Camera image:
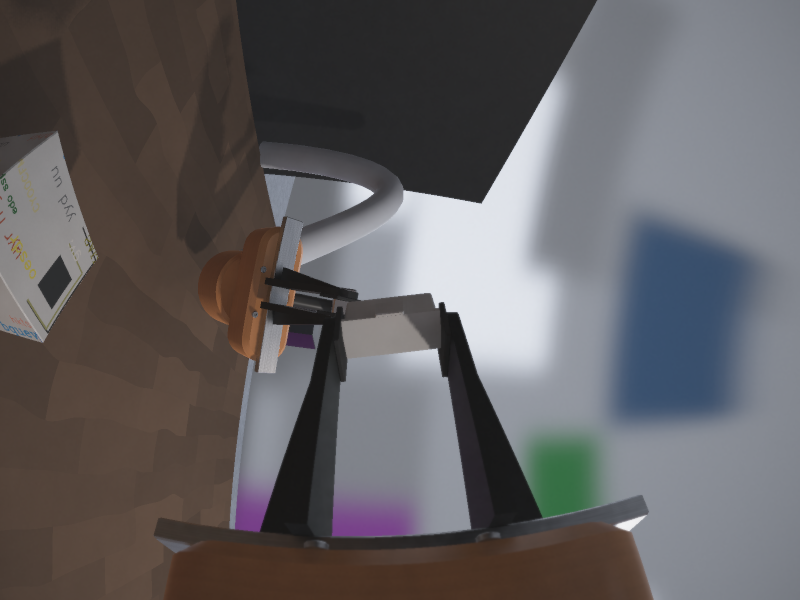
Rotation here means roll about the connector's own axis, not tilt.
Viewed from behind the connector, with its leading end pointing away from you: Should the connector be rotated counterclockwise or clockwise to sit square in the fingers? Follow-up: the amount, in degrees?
Clockwise, 4 degrees
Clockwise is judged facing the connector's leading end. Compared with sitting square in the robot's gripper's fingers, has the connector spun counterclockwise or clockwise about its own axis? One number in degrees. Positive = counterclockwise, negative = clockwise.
-4
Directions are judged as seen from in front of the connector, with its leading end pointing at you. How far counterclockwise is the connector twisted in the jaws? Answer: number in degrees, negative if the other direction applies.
-4
